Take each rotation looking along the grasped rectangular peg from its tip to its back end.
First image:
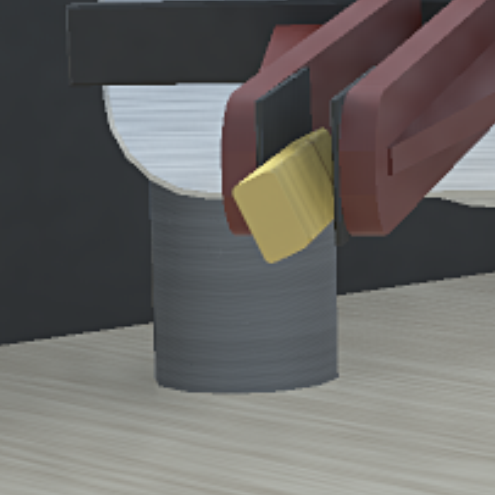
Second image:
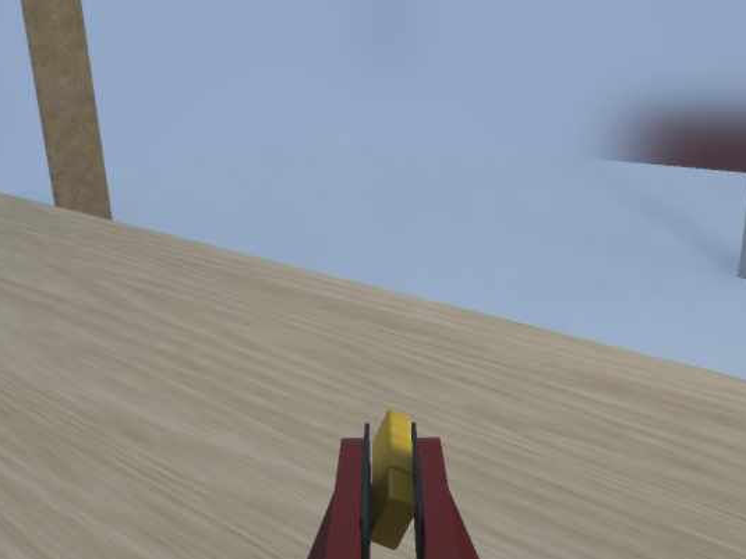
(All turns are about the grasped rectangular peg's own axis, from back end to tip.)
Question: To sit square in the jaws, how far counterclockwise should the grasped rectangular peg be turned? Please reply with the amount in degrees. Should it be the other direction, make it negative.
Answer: -25

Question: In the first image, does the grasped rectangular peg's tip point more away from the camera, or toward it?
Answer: toward
